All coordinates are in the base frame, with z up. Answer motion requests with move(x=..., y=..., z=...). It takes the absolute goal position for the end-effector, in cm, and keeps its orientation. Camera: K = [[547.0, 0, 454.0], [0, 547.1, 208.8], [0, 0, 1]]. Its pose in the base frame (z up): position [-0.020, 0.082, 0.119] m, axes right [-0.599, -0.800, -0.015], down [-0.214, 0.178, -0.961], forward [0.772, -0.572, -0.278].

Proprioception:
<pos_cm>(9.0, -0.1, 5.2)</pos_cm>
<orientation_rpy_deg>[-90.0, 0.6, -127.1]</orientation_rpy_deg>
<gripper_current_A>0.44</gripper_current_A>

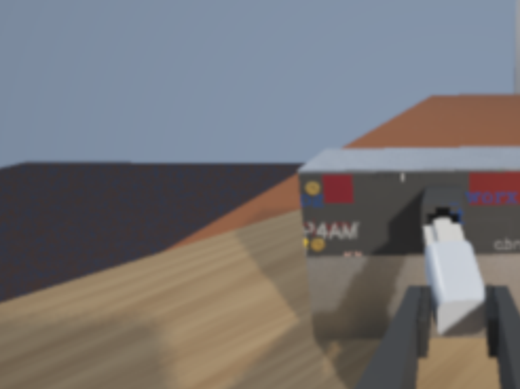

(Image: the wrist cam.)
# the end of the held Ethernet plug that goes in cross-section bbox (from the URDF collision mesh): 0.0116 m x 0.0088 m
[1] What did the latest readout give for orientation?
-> [-90.0, 0.6, -127.1]
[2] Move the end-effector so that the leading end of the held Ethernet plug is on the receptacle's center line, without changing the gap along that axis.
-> move(x=9.0, y=-0.1, z=5.2)
